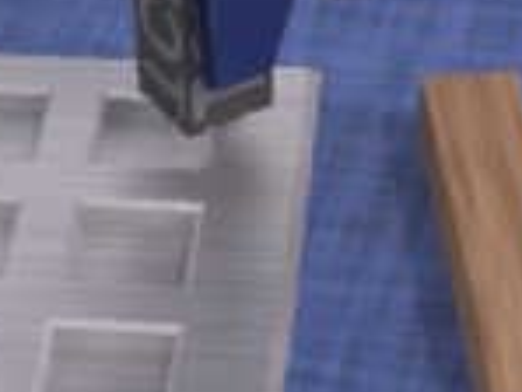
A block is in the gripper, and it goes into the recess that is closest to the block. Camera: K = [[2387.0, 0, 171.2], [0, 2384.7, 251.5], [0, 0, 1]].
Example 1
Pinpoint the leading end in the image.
[205, 98]
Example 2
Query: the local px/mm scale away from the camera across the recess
3.9
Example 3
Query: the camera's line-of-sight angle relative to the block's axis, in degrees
53°
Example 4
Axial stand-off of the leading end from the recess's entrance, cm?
0.57 cm
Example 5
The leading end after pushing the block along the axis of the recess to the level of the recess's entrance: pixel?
[206, 128]
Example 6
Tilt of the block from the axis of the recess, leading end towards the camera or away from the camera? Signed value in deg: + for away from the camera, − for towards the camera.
0
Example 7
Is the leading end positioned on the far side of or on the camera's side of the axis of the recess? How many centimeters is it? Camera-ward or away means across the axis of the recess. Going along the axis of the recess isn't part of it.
camera's side, 0.05 cm
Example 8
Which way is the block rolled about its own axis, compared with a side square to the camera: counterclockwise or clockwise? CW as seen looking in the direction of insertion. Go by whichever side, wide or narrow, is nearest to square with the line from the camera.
counterclockwise
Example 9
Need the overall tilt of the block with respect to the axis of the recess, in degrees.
0°
